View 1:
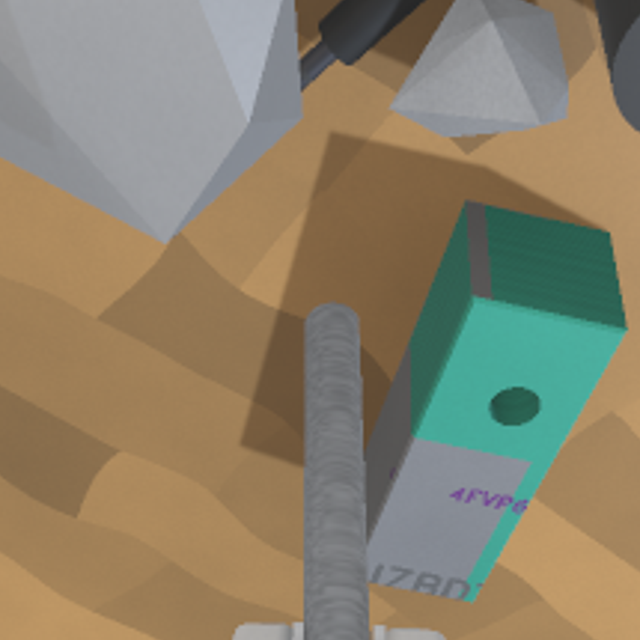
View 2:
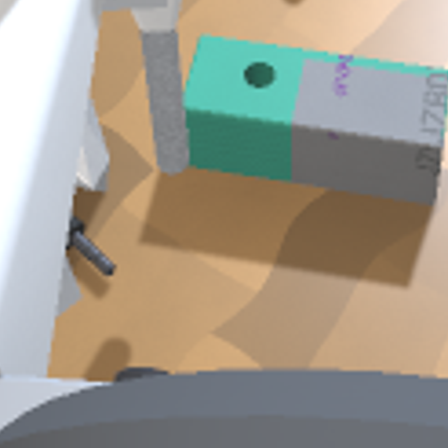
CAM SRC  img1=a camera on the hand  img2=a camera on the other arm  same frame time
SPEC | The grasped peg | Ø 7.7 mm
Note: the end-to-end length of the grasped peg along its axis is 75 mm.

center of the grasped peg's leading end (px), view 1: [332, 324]
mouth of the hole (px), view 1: [514, 406]
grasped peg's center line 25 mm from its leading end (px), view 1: [333, 443]
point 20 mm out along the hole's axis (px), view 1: [522, 496]
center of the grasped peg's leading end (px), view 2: [172, 160]
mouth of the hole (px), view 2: [259, 74]
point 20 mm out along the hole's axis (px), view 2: [258, 23]
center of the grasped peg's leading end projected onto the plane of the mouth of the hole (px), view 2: [175, 178]
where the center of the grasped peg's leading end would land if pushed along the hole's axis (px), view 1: [333, 291]
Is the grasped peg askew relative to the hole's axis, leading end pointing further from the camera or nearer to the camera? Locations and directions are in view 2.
nearer
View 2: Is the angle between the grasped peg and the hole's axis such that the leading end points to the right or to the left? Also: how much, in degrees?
0.0 degrees
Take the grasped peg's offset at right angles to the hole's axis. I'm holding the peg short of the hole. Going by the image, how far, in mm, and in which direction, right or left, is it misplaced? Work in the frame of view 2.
22.4 mm, left
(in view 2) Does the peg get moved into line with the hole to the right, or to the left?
right
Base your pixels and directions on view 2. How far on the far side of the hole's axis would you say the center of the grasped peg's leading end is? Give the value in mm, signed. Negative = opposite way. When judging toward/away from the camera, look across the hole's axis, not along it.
-28.6
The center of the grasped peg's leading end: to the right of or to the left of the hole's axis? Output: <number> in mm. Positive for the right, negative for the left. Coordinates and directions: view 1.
-26.8
